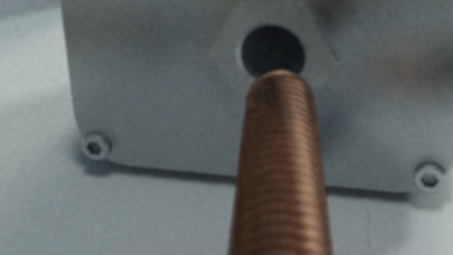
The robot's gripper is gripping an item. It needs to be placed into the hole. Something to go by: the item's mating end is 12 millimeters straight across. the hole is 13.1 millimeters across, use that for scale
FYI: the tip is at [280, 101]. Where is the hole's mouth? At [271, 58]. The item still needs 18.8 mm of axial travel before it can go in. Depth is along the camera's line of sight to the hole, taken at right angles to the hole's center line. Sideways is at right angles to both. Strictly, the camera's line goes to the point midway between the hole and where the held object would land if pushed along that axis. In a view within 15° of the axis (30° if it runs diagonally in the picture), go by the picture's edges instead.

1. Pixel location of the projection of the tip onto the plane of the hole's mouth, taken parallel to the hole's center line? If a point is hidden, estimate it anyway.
[300, 55]
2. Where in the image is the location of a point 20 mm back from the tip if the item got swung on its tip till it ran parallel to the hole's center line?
[250, 167]
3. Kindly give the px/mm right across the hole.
5.1
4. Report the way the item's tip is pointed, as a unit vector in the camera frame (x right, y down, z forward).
[-0.02, -0.23, 0.97]
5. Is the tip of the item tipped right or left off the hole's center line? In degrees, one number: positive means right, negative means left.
-9
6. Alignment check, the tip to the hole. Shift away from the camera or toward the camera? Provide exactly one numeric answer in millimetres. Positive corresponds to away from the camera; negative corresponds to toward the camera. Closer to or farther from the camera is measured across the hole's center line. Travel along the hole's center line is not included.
3
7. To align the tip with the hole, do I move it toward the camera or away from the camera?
away
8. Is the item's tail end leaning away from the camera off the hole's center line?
no
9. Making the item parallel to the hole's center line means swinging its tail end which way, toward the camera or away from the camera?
away
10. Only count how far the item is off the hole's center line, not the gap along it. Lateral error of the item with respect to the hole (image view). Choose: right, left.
Right
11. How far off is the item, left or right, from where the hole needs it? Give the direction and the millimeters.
5 mm right
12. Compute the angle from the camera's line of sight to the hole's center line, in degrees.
28
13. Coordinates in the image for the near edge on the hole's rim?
[284, 30]
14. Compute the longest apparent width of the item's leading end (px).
68
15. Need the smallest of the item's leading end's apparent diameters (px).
63
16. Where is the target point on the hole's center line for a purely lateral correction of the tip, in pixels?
[247, 103]
